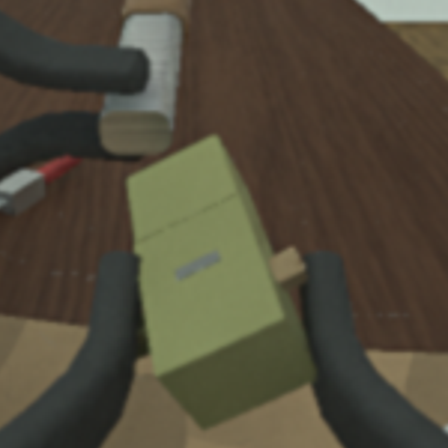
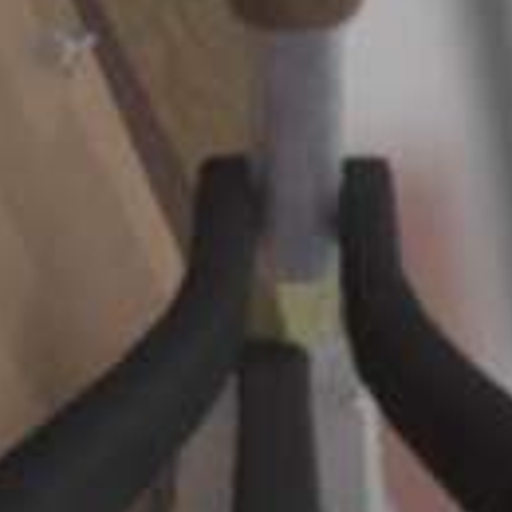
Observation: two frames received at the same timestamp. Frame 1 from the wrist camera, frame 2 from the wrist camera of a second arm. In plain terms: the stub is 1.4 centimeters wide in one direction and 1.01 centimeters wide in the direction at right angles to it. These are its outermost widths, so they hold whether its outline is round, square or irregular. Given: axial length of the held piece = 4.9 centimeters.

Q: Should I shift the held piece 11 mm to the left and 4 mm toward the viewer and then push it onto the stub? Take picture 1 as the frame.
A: No. Swing the held piece's back end 10° to the left and 6° away from the viewer, pivoting on its leading end. Twist it 24° clockwise, as seen from its back end. Then make that move, and guide it straight on.
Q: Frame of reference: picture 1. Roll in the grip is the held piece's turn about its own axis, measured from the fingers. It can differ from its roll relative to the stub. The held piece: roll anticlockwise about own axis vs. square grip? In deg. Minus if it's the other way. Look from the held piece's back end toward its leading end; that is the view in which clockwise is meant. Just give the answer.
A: 25
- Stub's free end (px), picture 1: (135, 132)
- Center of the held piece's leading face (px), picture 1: (187, 185)
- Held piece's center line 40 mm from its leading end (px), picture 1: (228, 331)
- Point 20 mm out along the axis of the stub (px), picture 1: (124, 196)
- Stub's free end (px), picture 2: (295, 238)
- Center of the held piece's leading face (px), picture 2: (255, 216)
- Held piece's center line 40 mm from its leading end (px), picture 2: (281, 309)
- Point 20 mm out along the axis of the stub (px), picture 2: (295, 315)
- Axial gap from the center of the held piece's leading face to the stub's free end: 10 mm
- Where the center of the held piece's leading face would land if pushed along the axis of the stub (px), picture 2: (253, 174)
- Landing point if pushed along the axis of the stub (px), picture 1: (189, 155)
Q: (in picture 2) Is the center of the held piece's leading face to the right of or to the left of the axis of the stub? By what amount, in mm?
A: Left, 5 mm
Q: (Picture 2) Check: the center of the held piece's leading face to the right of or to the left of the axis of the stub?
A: Left
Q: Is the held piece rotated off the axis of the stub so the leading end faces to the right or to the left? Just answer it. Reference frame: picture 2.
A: Left
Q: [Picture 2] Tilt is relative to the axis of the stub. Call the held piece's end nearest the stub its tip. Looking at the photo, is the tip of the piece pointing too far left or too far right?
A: It's pointing too far left.
